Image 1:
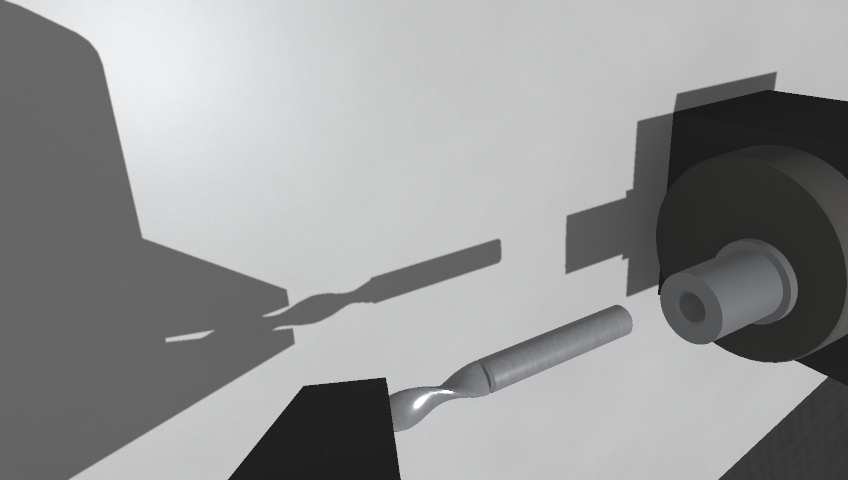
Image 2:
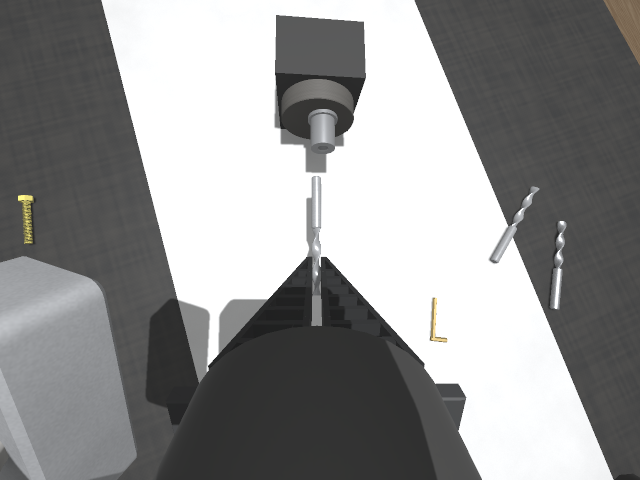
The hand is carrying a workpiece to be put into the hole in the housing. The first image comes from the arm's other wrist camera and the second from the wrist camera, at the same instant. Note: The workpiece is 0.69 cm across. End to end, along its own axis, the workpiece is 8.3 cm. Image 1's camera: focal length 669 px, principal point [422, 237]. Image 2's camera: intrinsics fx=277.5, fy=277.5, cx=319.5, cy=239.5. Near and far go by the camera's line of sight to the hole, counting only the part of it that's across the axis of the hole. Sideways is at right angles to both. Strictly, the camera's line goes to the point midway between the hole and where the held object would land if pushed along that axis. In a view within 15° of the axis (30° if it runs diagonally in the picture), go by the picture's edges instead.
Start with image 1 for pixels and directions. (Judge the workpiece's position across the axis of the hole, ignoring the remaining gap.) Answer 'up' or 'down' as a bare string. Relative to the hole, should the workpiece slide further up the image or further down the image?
down
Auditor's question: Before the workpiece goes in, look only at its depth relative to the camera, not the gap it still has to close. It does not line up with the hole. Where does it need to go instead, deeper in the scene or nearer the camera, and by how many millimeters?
Deeper in the scene, 3.1 mm
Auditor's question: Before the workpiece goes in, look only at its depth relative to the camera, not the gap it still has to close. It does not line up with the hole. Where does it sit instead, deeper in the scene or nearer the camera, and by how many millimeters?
Nearer the camera, 3.1 mm
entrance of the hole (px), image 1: [689, 308]
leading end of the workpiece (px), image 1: [623, 318]
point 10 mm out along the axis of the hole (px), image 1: [660, 321]
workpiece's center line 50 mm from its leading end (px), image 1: [426, 400]
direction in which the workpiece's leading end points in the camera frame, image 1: [0.86, -0.25, 0.44]
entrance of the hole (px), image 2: [322, 148]
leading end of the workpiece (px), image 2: [316, 177]
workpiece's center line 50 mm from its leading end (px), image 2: [316, 246]
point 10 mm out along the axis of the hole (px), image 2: [323, 161]
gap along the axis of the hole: 21.9 mm
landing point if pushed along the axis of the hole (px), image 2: [316, 148]
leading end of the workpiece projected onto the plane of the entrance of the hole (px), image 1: [691, 290]
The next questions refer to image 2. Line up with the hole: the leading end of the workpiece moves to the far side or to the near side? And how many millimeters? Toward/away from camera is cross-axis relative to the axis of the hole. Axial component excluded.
far side, 0.4 mm
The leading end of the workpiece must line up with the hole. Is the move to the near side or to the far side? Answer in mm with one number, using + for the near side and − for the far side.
-0.4
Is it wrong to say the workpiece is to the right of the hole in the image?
Yes
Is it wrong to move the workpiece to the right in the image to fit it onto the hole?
No
